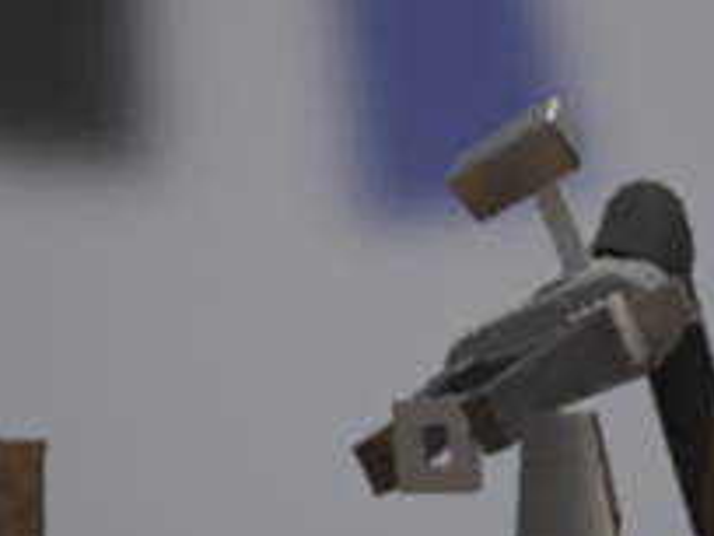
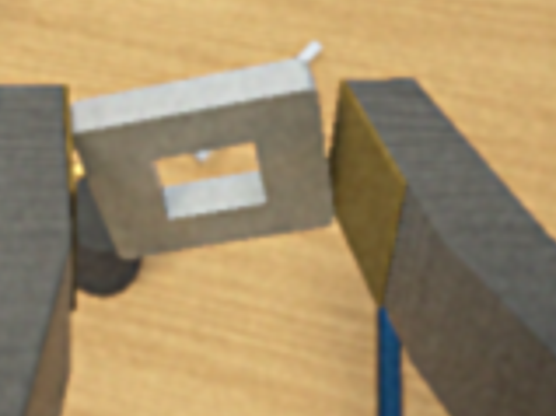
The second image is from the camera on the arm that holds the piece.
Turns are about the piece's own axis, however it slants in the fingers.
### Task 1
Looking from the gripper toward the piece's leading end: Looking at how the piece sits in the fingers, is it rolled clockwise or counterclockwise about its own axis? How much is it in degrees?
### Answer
15° counterclockwise
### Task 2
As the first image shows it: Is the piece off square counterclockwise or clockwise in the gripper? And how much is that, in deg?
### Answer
15° clockwise
